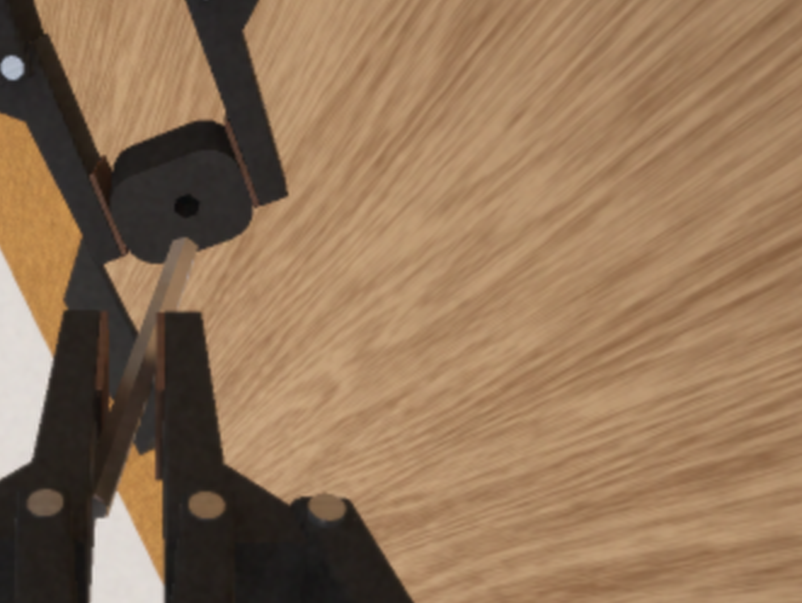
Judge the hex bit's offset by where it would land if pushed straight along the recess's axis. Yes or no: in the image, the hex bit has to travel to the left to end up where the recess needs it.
No

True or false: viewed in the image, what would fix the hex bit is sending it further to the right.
True

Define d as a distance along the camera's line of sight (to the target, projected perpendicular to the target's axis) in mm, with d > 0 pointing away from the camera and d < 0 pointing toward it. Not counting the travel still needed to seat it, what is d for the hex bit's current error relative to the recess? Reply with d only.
-1.2

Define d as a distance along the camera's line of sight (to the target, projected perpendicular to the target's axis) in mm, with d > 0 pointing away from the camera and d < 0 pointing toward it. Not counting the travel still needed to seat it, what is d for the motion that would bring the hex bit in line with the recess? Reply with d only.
1.2

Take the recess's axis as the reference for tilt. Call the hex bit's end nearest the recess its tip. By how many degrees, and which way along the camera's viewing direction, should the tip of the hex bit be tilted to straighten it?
4.0° away from the camera

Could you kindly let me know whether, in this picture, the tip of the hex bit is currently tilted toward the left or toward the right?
The tip is tilted toward the right.
